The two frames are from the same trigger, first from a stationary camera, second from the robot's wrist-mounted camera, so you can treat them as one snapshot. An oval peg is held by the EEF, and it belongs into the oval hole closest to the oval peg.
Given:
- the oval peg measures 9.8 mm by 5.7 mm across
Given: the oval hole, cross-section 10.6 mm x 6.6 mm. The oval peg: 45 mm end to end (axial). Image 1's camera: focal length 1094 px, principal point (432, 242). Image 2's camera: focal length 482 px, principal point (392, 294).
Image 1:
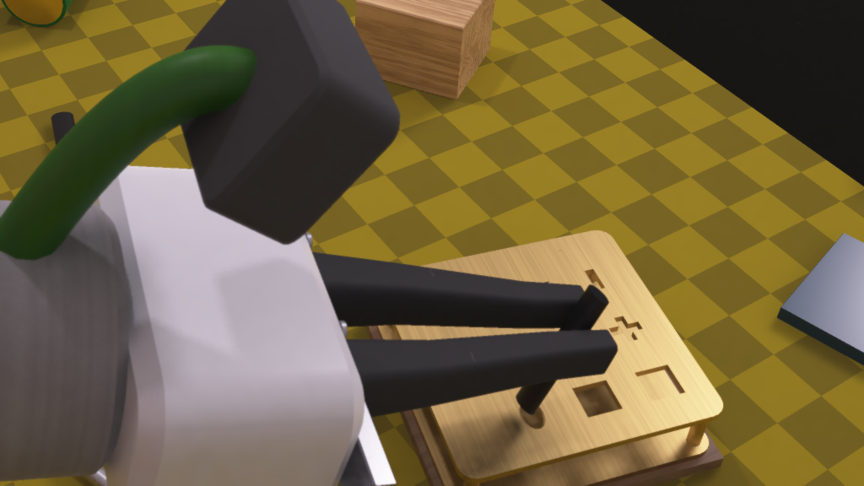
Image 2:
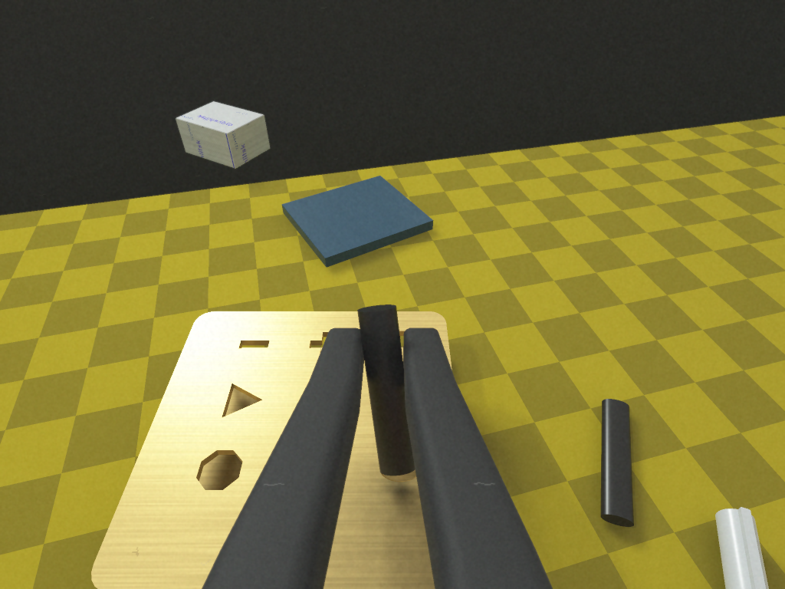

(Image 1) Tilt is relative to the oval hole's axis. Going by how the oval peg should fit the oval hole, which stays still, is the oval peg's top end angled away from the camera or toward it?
The top end is angled 22 degrees away from the camera.
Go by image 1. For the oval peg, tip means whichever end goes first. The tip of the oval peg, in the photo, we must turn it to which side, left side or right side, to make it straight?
right
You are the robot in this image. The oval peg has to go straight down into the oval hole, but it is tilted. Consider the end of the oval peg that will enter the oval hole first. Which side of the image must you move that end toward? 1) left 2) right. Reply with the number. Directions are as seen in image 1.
2
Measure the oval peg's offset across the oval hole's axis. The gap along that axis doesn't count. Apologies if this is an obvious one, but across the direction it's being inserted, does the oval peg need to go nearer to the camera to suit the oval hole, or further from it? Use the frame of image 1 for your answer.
further
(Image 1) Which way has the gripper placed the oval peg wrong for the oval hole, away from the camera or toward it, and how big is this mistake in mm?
Toward the camera, 0.8 mm.
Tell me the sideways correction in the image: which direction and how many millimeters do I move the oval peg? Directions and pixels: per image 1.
Right, 2.9 mm
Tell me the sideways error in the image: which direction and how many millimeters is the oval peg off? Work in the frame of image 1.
Left, 2.9 mm
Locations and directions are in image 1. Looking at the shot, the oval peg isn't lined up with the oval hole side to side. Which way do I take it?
Right
